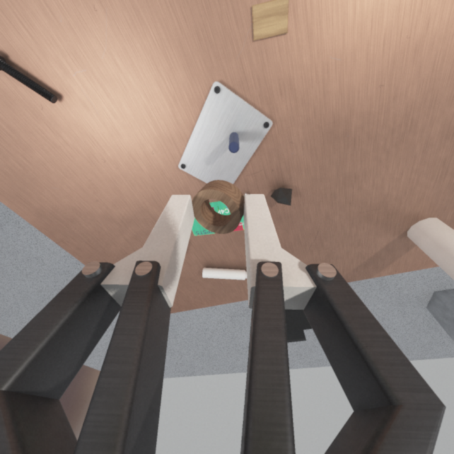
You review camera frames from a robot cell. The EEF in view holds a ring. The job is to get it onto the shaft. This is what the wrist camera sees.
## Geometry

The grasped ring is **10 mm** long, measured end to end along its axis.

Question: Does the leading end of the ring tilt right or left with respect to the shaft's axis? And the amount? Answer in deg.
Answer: right, 17.3°
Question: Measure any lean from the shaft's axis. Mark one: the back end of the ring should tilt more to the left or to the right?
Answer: right
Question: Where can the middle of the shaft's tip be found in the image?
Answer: (233, 148)
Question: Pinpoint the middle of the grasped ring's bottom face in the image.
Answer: (222, 202)
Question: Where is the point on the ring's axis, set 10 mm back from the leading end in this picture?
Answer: (215, 213)
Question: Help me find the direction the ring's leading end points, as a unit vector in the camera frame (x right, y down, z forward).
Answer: [0.33, -0.59, 0.74]
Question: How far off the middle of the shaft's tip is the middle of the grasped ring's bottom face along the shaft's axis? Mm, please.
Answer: Can't tell exactly at this size: roughly 83 to 101 mm. A closer look would help.
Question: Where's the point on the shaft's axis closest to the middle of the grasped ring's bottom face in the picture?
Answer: (233, 200)
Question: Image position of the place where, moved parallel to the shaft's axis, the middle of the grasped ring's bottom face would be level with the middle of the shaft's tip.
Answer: (227, 149)
